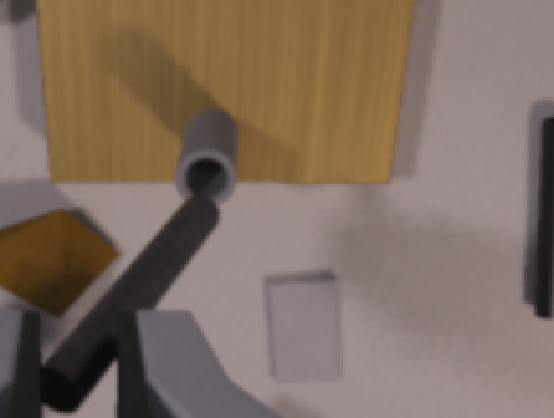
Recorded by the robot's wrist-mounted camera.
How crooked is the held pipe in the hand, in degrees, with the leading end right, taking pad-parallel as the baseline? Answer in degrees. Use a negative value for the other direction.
27

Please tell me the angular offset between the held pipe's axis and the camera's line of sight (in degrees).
31°

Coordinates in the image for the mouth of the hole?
(205, 179)

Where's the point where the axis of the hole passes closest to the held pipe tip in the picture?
(198, 232)

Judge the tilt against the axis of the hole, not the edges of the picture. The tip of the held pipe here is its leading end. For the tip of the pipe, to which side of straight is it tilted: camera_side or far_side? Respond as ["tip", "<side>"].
["tip", "camera_side"]

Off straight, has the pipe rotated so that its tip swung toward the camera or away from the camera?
Toward the camera

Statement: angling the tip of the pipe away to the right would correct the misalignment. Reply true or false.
false

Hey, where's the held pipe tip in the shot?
(200, 213)

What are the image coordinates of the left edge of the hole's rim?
(184, 177)

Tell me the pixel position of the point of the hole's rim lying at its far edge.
(202, 199)

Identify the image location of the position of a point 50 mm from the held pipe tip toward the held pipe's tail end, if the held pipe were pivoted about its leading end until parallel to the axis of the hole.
(179, 367)

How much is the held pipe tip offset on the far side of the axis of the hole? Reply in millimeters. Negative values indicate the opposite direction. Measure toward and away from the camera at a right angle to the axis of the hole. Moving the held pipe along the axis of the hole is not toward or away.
-3

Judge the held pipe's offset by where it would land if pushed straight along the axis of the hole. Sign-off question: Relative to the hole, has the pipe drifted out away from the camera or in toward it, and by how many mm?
In toward the camera, 3 mm

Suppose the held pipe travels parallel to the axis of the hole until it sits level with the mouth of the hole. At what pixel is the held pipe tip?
(207, 163)

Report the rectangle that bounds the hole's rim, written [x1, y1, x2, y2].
[184, 159, 226, 199]

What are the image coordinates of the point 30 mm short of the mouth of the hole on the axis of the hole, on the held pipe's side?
(197, 235)
